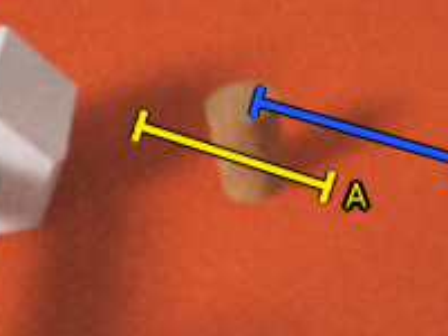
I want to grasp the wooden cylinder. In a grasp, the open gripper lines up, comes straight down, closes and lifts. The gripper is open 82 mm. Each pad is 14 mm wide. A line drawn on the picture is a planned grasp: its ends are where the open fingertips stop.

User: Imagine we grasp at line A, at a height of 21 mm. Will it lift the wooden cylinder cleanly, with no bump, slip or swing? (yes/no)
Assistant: yes
